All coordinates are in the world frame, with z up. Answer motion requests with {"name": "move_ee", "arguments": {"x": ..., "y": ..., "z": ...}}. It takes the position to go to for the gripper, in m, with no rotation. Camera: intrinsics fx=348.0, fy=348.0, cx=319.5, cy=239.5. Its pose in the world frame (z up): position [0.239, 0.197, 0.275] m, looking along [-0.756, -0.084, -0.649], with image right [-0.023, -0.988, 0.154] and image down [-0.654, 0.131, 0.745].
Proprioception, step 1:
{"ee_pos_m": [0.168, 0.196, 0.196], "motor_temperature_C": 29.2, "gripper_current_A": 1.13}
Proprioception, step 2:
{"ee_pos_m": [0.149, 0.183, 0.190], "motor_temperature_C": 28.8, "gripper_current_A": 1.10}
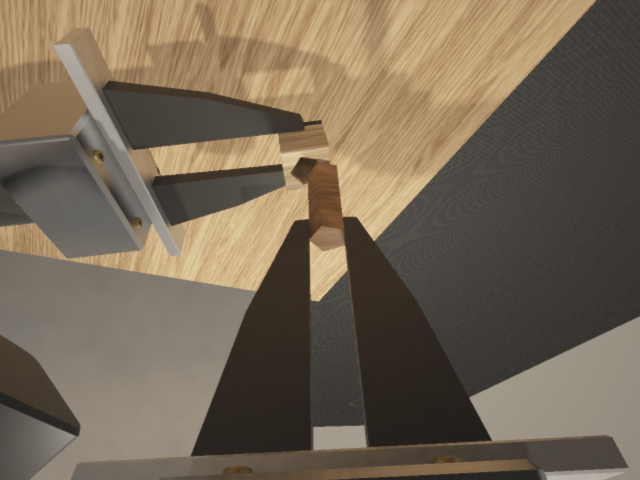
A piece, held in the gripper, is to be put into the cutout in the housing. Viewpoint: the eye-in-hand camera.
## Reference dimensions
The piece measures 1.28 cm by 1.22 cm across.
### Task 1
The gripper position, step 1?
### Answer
[0.168, 0.196, 0.196]
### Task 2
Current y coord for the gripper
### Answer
0.183 m
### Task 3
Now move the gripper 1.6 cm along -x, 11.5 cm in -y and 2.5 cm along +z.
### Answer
{"name": "move_ee", "arguments": {"x": 0.133, "y": 0.068, "z": 0.215}}
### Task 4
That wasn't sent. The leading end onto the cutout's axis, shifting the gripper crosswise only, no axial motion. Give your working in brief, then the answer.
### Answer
Now at [0.149, 0.183, 0.190]
Move by [0.001, 0.007, 0.000]
x: 0.149 + 0.001 = 0.150
y: 0.183 + 0.007 = 0.190
z: 0.190 + 0.000 = 0.190
Answer: {"name": "move_ee", "arguments": {"x": 0.150, "y": 0.190, "z": 0.190}}
